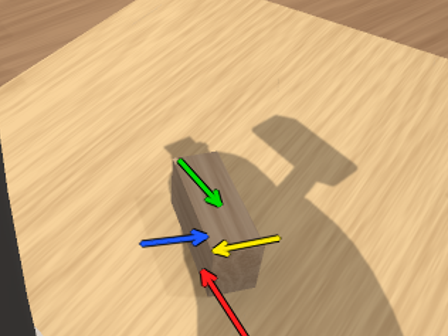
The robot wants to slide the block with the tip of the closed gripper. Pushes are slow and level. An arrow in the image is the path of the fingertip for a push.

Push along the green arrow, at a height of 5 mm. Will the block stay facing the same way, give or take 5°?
No
